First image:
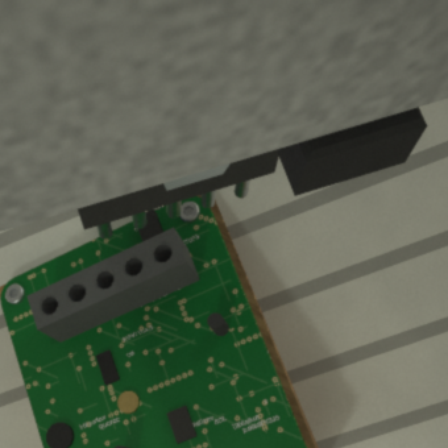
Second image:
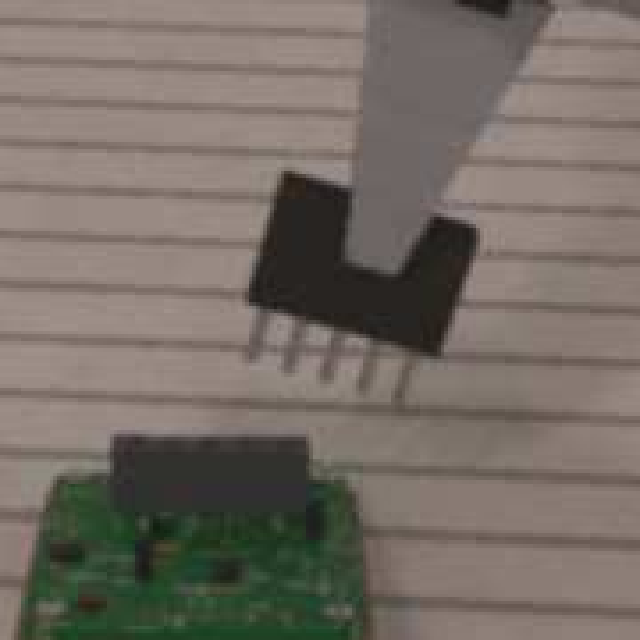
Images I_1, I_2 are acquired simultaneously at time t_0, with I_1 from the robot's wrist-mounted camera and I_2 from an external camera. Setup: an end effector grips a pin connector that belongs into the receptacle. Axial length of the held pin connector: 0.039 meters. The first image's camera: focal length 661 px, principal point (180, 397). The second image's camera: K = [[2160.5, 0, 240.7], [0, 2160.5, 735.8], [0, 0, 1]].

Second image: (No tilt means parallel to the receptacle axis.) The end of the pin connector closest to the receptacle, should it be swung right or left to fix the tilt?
It should be swung right.
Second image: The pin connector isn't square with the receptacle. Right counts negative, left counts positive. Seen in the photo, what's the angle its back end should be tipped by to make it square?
16°
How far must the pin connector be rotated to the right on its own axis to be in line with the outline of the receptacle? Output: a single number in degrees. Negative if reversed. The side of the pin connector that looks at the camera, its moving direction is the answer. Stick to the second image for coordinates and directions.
1
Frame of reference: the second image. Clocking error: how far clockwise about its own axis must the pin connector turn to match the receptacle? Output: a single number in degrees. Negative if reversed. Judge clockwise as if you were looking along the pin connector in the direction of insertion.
-1
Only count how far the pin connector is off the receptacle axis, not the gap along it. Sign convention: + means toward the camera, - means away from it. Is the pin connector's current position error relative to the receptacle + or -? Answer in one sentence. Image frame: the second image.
The error is -.
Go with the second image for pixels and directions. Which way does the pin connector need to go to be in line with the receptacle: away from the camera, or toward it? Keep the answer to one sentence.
It needs to go toward the camera.
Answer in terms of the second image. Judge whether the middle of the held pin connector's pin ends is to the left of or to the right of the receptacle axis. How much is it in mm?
23.6 mm right
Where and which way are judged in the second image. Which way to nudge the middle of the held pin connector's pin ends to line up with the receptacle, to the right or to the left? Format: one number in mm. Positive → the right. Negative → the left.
-23.6
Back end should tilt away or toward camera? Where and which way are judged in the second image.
away
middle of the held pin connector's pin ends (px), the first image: (173, 212)
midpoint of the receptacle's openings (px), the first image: (104, 279)
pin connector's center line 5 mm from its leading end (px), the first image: (173, 201)
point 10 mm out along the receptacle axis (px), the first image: (88, 265)
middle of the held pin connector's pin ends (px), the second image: (324, 381)
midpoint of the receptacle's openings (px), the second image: (210, 442)
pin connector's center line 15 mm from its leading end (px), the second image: (345, 314)
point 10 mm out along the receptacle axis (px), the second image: (210, 396)
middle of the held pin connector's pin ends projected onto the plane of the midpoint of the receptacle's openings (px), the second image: (322, 441)
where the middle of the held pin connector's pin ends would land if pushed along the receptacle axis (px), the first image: (188, 235)
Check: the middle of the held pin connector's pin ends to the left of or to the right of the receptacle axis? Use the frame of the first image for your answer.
right
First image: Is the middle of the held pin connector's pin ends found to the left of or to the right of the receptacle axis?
right
